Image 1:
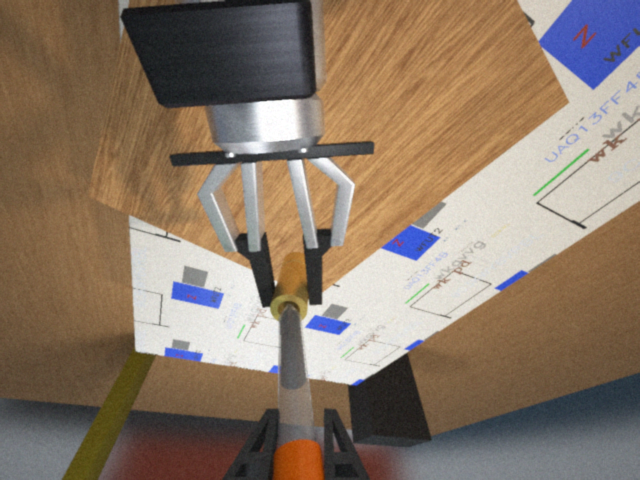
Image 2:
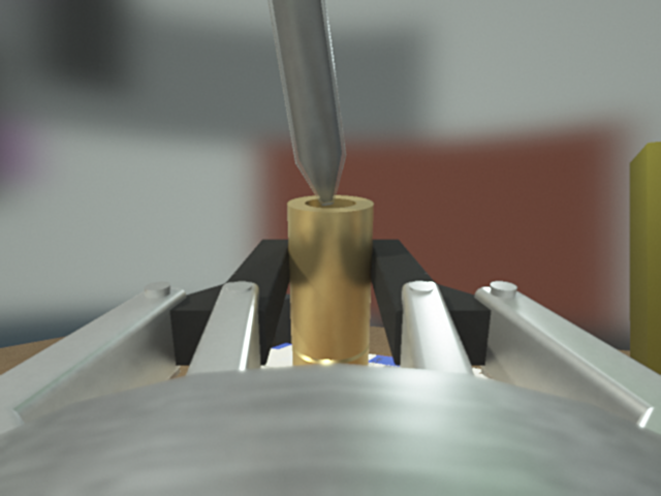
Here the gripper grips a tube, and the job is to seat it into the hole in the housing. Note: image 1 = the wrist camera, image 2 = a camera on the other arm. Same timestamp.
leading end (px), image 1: [289, 305]
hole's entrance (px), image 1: [288, 310]
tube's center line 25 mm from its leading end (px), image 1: [291, 336]
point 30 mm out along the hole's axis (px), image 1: [282, 349]
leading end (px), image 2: [327, 204]
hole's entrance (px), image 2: [330, 202]
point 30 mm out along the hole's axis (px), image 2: [330, 84]
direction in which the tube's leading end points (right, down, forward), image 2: [0.15, 0.94, 0.29]
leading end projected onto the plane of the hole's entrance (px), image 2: [327, 205]
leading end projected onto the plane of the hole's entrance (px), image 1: [289, 305]

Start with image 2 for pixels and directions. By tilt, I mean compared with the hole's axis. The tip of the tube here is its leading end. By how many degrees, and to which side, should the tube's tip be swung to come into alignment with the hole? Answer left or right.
8 degrees, left

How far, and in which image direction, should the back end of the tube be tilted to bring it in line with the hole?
8° to the right

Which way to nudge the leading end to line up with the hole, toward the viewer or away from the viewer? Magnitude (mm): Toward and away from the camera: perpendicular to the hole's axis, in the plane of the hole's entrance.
away, 3.4 mm

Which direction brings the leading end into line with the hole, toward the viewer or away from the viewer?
away
